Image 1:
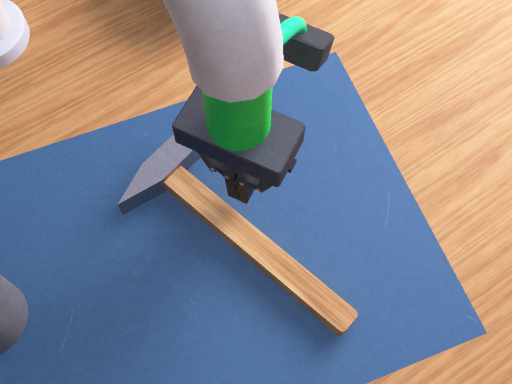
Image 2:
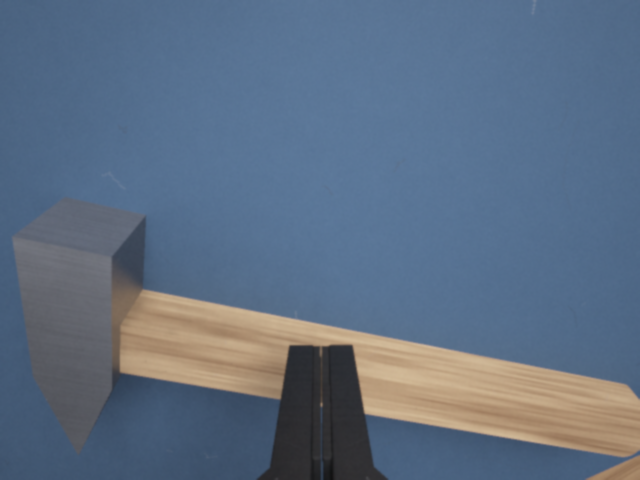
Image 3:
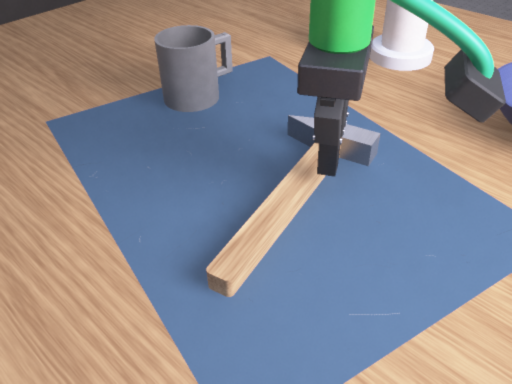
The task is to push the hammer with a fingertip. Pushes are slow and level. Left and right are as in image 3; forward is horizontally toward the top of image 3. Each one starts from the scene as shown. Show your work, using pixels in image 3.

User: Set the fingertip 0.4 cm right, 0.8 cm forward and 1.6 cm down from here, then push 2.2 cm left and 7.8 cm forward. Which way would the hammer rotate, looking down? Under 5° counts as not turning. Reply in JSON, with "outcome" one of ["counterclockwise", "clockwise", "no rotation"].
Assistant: Center of mass: (332, 146)
Path: (329, 177) to (301, 134)
Looking along the push, its line passes 2.6 cm left of the center of mass.
Pushing on the left turns it clockwise.
Answer: {"outcome": "clockwise"}

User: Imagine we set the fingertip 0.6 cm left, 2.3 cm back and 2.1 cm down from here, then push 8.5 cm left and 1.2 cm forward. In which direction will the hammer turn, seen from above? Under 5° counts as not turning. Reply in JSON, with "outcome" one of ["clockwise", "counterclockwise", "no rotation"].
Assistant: Center of mass: (332, 146)
Path: (321, 201) to (232, 195)
Looking along the push, its line passes 9.3 cm left of the center of mass.
Pushing on the left turns it clockwise.
Answer: {"outcome": "clockwise"}

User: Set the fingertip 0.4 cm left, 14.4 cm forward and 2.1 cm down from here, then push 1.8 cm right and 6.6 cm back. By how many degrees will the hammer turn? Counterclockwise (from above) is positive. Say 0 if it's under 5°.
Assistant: Center of mass: (332, 146)
Path: (309, 111) to (330, 141)
Looking along the push, its line passes 0.2 cm left of the center of mass.
That leaves almost no lever to turn it.
Answer: 0

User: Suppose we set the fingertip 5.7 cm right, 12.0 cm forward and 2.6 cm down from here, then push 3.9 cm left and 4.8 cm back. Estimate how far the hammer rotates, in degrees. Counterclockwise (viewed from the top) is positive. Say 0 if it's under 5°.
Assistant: Center of mass: (332, 146)
Path: (363, 124) to (335, 148)
Looking along the push, its line passes 0.1 cm left of the center of mass.
That leaves almost no lever to turn it.
Answer: 0
